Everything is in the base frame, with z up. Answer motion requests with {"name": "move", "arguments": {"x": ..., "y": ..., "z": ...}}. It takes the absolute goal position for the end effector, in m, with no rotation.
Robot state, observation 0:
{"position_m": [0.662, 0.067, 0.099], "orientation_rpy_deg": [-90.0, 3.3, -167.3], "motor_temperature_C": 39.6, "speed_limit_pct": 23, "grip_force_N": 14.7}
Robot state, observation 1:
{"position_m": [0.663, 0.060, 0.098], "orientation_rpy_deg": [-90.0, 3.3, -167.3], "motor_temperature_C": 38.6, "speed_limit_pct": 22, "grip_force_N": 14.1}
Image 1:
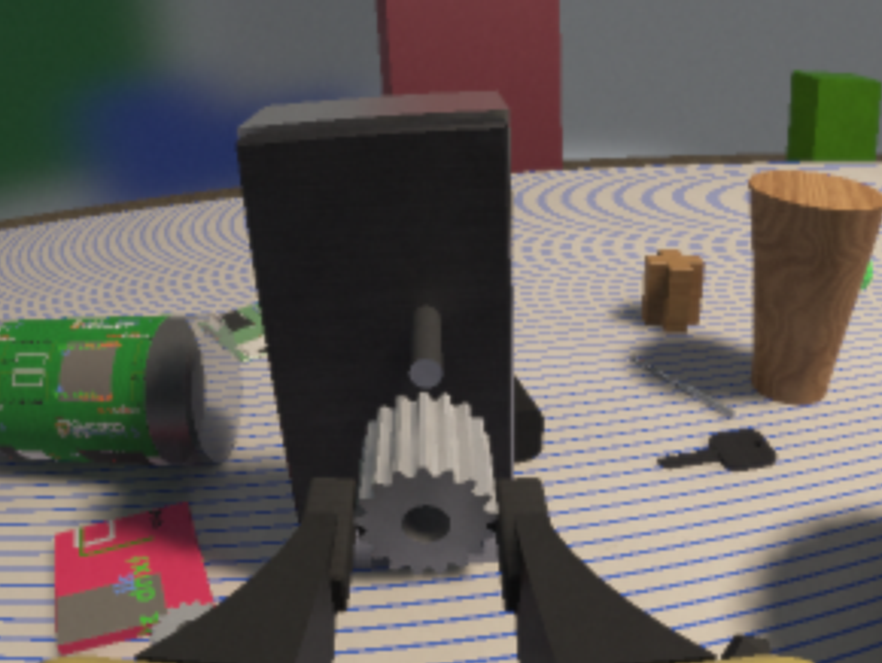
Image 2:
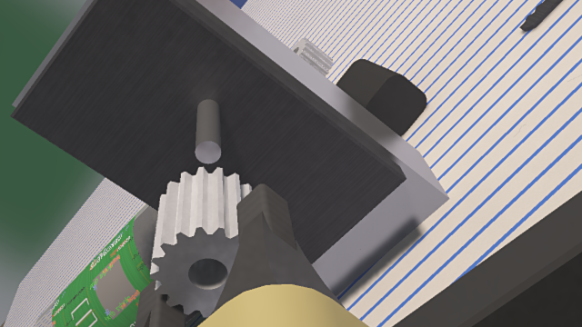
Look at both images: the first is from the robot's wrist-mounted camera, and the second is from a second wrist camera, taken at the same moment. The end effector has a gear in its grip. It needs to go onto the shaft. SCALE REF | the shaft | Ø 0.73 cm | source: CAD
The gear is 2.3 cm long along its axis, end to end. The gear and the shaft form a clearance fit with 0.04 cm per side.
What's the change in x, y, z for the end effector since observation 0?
[0.001, -0.007, -0.001]
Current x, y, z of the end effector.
[0.663, 0.060, 0.098]
